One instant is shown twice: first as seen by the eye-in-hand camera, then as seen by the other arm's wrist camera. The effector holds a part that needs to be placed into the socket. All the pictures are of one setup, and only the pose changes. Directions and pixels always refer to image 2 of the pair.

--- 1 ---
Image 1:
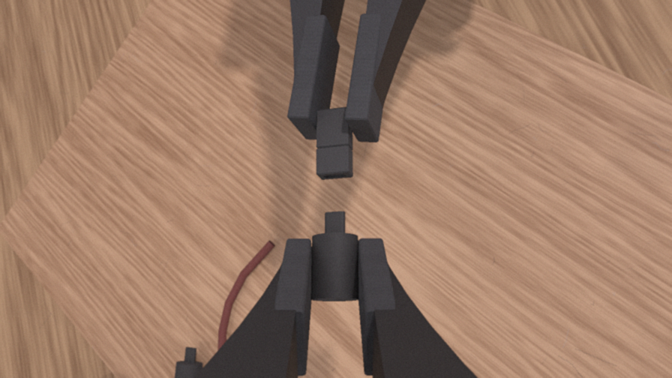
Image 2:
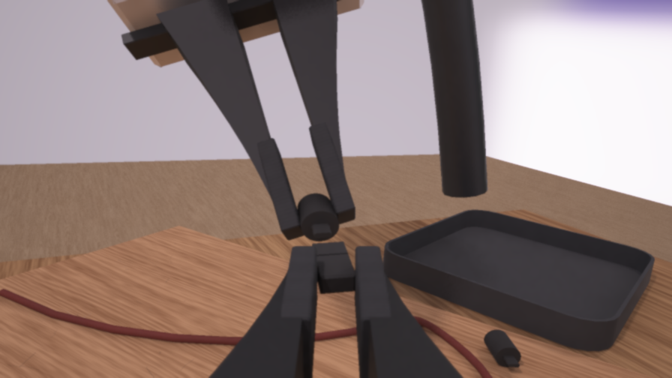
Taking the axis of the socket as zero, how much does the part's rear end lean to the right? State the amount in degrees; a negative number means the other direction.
0
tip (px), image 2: [323, 235]
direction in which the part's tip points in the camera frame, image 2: [0.15, 0.34, -0.93]

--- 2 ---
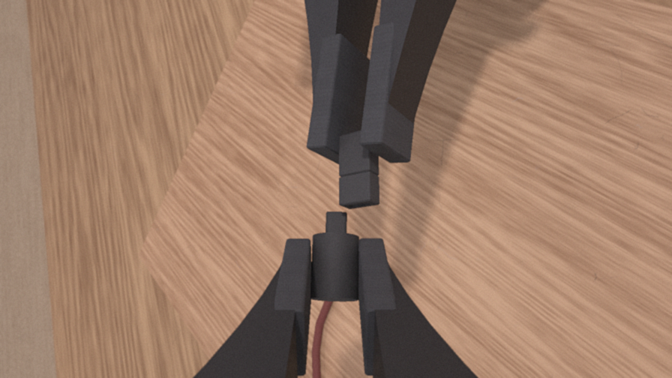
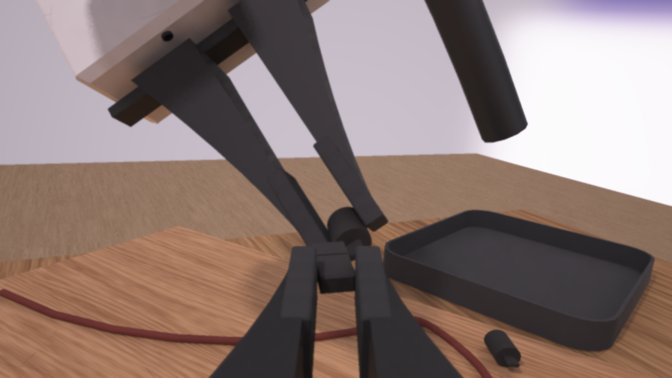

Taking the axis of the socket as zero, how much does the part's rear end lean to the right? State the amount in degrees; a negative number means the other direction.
1

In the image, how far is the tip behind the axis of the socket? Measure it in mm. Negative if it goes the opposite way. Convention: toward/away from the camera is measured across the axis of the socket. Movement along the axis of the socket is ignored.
6
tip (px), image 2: [356, 255]
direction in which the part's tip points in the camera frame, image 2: [0.14, 0.37, -0.92]
